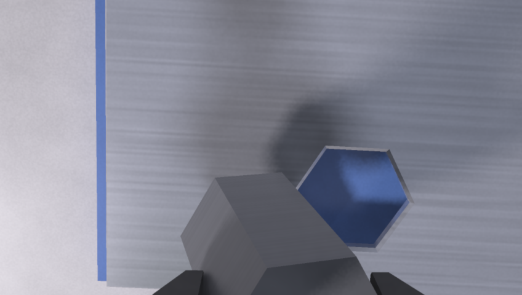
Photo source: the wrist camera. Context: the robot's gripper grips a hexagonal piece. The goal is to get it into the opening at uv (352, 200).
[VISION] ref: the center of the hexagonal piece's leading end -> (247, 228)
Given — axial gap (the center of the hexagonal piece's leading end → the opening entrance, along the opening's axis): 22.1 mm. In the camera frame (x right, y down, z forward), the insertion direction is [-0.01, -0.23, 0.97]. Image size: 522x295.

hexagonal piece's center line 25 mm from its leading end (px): (279, 283)
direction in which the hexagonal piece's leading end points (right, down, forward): [-0.28, -0.32, 0.90]
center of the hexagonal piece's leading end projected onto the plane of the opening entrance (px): (248, 200)
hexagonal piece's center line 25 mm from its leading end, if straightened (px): (245, 274)
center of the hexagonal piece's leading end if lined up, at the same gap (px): (367, 228)
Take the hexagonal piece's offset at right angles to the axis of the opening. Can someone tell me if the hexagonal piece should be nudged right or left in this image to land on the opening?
It should be nudged right.
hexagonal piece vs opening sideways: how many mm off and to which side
28.4 mm, left
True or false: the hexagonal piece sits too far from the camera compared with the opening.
False
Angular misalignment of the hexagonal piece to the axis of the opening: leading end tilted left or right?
left
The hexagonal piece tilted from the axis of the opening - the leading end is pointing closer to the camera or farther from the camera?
closer
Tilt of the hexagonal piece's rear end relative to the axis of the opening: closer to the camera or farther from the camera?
farther
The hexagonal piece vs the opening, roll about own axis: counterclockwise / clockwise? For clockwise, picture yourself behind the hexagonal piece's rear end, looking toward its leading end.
counterclockwise
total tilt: 17 degrees
